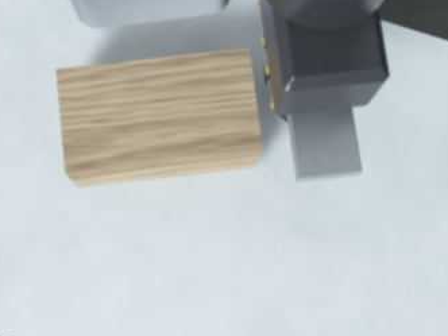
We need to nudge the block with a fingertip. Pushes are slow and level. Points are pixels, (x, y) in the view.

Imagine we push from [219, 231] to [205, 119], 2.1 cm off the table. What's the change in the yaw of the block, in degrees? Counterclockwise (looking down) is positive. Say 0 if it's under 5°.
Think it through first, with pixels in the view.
In the view, it goes mostly up.
The center of mass is at [160, 120]. Projected to the push's height, it's at [159, 116].
The push's line passes right of the center of mass.
Pushing up, right of the center of mass, turns it counterclockwise.
Answer: 28
